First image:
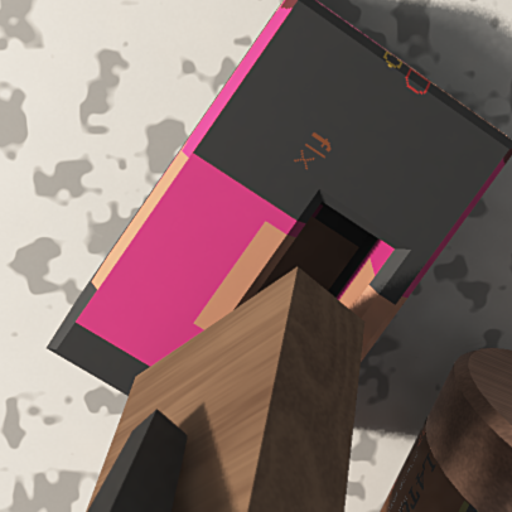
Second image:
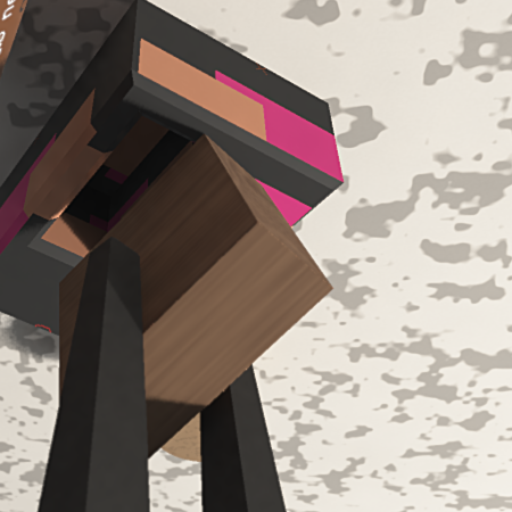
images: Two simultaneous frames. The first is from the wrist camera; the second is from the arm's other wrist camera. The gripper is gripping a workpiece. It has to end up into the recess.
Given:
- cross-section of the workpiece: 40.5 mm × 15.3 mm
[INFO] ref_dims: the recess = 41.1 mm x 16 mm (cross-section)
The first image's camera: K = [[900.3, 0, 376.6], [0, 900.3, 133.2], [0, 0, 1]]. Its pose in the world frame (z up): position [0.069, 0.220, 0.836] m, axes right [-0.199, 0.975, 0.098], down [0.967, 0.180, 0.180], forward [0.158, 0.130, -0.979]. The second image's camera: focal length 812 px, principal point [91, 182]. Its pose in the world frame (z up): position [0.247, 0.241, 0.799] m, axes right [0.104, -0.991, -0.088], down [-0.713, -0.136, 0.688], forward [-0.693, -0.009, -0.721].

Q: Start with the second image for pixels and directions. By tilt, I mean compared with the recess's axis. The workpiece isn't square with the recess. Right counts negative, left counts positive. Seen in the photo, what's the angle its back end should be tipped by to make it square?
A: 6.6°
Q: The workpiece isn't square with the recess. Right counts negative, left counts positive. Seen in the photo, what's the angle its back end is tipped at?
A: -6.6°
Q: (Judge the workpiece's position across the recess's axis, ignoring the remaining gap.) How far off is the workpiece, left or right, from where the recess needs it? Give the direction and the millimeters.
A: 8 mm right
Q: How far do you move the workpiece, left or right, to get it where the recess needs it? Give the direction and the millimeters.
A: 8 mm left
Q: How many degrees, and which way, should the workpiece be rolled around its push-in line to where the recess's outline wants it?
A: 11.5° counterclockwise.
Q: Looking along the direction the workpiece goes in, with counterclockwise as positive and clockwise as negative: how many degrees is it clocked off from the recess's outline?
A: -11.5°
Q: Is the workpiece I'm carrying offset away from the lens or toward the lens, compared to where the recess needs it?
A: It's offset toward the lens.
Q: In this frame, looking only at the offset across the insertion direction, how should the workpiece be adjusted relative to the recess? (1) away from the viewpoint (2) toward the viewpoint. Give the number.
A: 1
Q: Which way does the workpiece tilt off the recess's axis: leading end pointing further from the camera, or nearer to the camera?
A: further
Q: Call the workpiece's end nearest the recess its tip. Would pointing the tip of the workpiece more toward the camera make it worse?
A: No
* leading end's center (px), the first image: [246, 349]
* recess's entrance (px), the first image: [293, 320]
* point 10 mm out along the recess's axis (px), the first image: [293, 343]
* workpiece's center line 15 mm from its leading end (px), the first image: [228, 422]
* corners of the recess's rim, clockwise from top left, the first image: [322, 204], [395, 252], [265, 432], [191, 388]
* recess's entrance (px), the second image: [120, 204]
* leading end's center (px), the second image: [158, 234]
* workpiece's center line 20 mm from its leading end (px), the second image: [172, 281]
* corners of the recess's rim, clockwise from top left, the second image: [141, 122], [212, 159], [103, 273], [39, 245]
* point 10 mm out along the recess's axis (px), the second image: [117, 241]
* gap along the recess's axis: 9 mm
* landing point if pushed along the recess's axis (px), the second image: [159, 200]
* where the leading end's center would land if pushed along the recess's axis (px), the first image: [248, 328]
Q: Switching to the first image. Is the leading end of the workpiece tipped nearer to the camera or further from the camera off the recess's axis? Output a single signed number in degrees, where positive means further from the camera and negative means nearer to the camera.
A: -24.2
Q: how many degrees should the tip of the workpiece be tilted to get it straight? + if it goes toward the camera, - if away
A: -24.2°
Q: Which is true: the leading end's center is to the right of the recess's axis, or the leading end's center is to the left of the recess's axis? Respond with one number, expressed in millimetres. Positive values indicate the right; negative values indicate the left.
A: -8
